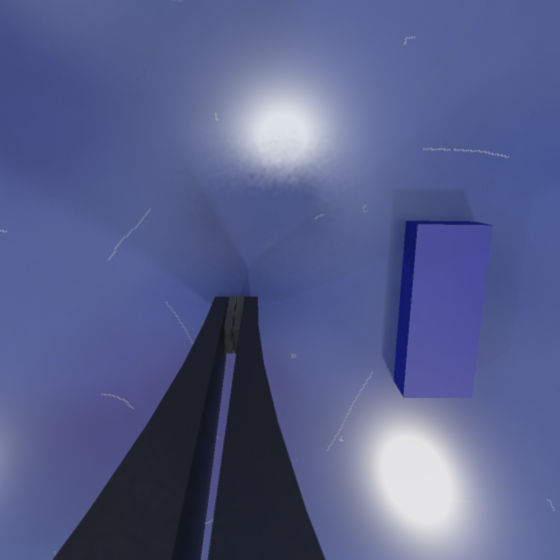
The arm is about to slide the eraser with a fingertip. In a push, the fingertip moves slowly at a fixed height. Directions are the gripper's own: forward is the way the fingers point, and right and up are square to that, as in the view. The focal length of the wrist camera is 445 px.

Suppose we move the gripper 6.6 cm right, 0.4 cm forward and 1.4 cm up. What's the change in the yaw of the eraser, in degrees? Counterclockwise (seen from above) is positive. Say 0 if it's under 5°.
-42

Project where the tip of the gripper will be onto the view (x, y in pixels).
(468, 261)

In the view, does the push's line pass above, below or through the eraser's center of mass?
Above it
